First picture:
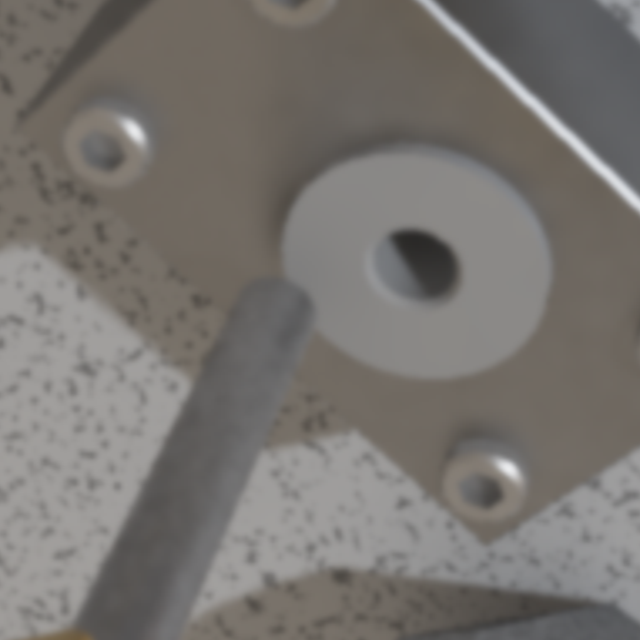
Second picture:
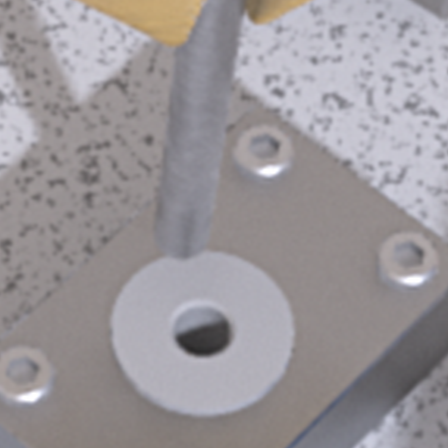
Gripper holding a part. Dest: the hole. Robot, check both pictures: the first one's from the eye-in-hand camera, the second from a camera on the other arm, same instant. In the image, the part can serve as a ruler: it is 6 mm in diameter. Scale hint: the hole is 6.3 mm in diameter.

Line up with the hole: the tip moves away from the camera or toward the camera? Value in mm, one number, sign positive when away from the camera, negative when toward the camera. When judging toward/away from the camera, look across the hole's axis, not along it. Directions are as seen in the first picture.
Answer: -4.9

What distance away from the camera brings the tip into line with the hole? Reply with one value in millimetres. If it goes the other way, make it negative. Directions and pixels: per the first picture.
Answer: -4.9

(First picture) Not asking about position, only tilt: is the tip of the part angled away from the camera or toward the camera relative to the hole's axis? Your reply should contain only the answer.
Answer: Away

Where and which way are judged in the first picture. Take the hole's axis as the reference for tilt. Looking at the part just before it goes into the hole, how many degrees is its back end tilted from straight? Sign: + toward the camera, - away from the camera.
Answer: +2°

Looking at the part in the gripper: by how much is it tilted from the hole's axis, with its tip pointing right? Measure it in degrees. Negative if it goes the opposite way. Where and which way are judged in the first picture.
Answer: 1

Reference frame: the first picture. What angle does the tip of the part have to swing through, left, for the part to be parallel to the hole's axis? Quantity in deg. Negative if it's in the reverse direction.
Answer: 1
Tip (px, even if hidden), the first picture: (277, 308)
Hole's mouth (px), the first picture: (413, 269)
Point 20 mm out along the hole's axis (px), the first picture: (352, 448)
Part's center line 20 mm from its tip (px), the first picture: (195, 483)
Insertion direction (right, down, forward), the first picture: [0.21, -0.46, 0.86]
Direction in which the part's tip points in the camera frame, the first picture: [0.22, -0.43, 0.88]
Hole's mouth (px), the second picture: (202, 328)
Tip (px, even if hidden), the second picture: (180, 237)
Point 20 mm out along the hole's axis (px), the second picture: (210, 232)
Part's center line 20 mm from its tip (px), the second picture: (194, 135)
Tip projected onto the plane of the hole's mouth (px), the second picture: (179, 255)
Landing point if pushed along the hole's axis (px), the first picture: (290, 278)

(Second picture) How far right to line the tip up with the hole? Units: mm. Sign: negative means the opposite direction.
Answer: 3.0

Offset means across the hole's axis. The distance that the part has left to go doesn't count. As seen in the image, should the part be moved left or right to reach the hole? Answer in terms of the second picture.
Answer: Right
